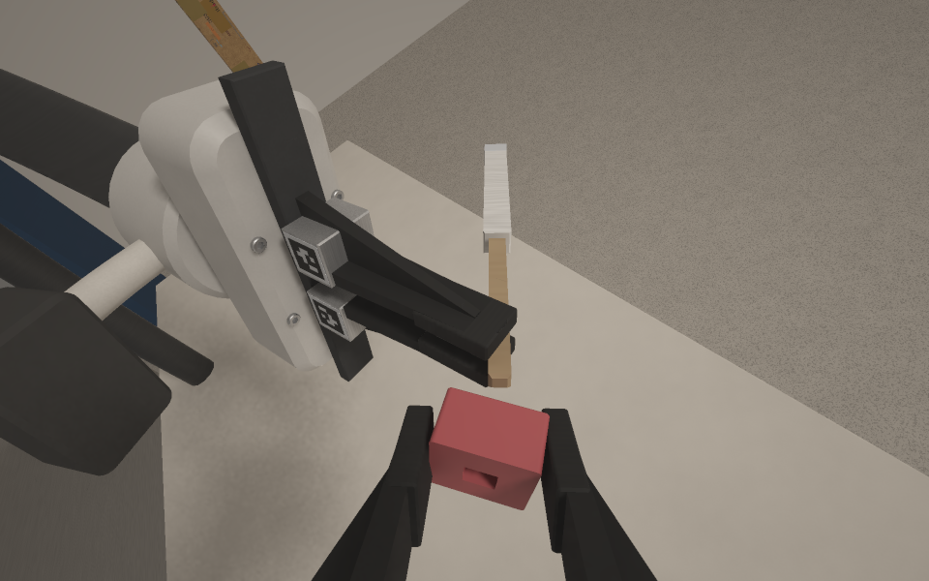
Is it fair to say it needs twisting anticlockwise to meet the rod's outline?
Yes
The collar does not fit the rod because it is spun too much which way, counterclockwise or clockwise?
clockwise
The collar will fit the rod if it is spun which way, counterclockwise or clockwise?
counterclockwise
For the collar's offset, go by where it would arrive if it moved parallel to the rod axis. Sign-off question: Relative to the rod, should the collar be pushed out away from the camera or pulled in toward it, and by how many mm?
In toward the camera, 2.2 mm
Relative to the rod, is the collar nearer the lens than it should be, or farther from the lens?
Farther
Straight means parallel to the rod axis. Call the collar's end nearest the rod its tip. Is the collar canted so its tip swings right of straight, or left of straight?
Right
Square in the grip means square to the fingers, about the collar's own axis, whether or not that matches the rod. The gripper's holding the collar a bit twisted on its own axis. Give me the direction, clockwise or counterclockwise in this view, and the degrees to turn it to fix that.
Counterclockwise, 5°
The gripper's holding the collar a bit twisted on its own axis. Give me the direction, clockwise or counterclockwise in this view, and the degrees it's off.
Clockwise, 5°
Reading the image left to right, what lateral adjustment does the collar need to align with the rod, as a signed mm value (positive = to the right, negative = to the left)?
+1.8 mm
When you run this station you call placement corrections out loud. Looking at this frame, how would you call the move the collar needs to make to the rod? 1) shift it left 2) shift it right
2
